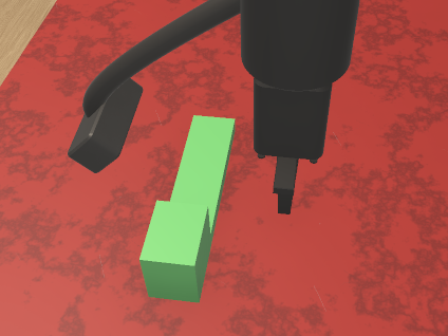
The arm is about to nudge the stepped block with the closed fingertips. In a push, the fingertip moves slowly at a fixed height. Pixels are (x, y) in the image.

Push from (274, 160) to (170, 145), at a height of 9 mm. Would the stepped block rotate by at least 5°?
Yes

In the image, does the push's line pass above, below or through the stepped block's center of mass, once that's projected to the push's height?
Above it

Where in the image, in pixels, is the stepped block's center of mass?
(188, 217)
